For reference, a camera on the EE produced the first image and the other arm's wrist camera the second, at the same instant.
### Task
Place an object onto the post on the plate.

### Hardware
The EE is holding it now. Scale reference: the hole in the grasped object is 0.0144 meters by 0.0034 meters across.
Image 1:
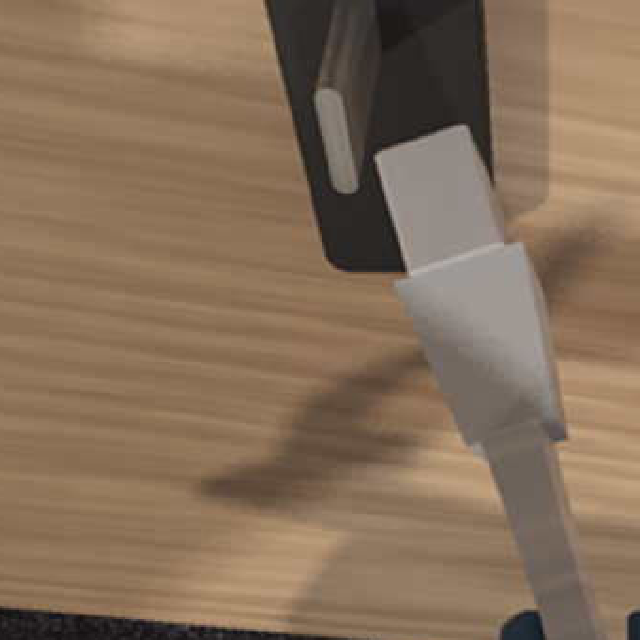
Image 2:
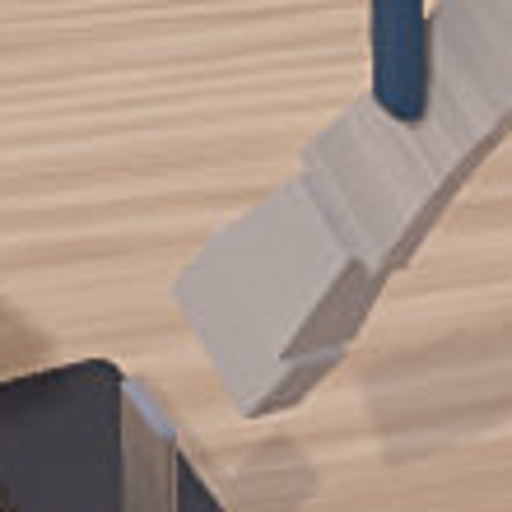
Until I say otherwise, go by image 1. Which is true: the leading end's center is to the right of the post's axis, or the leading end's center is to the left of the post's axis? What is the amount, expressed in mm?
Right, 11.5 mm

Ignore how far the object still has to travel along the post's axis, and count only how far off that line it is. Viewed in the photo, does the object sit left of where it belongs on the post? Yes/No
No

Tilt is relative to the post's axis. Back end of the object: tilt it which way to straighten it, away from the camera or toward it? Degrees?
Toward the camera, 22°

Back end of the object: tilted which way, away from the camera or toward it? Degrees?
Away from the camera, 22°

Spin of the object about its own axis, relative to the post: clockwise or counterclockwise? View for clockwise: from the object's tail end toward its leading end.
Counterclockwise

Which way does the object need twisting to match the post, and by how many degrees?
Clockwise, 10°

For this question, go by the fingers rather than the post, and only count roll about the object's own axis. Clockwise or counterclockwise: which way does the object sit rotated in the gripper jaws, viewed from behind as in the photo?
Counterclockwise

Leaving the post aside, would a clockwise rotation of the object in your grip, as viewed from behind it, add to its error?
No

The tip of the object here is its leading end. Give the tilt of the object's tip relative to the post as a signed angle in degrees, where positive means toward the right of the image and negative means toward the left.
-23°

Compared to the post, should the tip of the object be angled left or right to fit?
Right.

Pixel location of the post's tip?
(337, 143)

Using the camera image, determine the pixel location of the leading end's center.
(441, 179)

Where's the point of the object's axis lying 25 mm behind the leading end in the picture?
(506, 397)

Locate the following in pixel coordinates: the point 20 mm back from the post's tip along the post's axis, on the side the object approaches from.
(311, 268)

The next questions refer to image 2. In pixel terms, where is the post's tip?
(148, 408)

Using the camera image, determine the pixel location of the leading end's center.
(233, 347)

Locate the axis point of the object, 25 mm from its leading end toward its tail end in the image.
(330, 235)

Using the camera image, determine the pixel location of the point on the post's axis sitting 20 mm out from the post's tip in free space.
(147, 278)

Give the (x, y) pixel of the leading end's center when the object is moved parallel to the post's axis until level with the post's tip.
(232, 385)

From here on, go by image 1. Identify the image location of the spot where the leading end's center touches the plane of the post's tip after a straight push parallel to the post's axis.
(445, 143)
